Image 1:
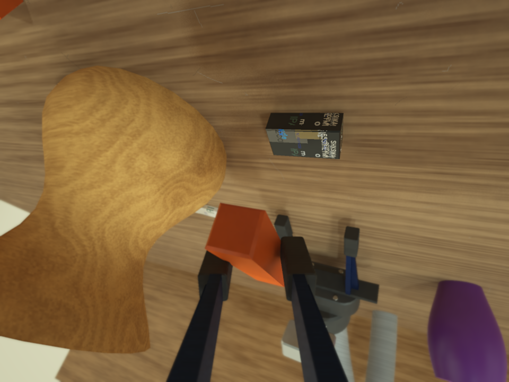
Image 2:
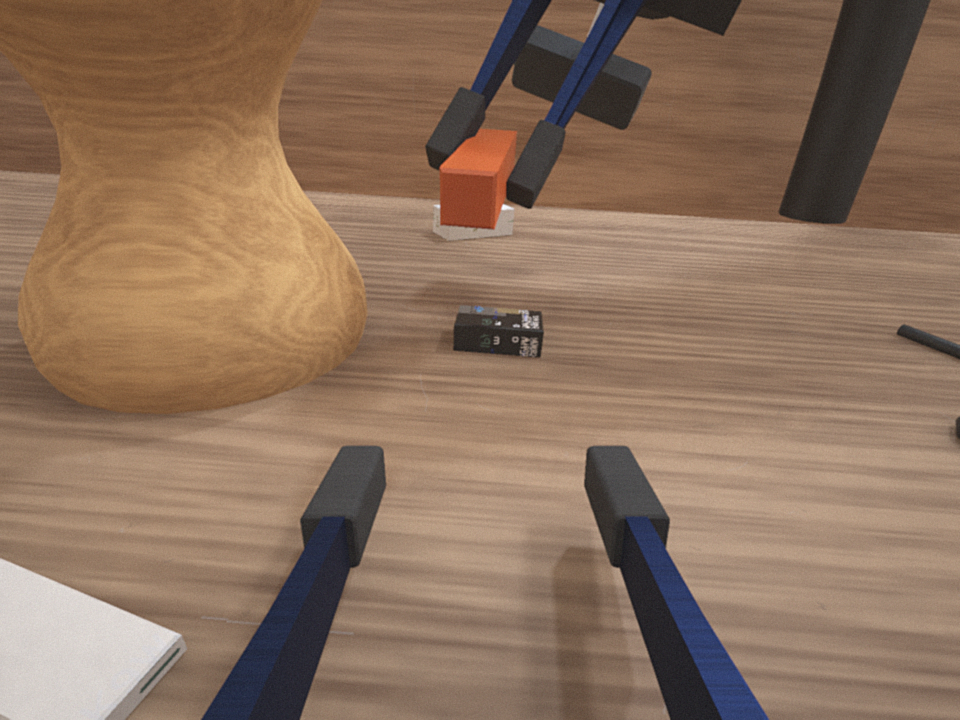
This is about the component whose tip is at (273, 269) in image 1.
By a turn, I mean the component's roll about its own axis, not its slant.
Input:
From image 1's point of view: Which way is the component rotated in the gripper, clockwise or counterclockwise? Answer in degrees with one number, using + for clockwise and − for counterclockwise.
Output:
15.0
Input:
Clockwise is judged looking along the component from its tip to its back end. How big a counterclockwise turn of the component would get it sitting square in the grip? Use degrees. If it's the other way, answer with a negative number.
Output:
-15.0
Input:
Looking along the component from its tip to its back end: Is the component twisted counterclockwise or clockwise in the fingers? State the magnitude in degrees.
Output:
counterclockwise, 15.0°
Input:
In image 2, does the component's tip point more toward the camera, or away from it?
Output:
toward
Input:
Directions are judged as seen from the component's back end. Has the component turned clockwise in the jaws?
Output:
yes
